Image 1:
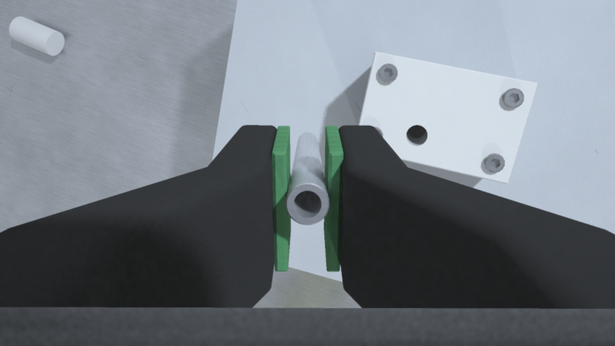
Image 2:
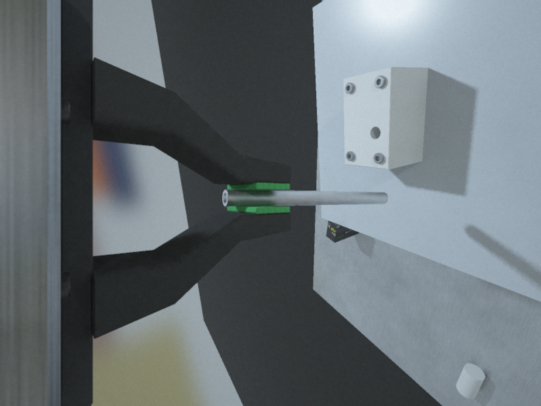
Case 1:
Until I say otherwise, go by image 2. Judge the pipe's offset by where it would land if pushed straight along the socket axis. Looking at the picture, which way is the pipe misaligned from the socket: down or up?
Down
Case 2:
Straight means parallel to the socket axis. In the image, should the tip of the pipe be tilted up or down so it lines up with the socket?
up
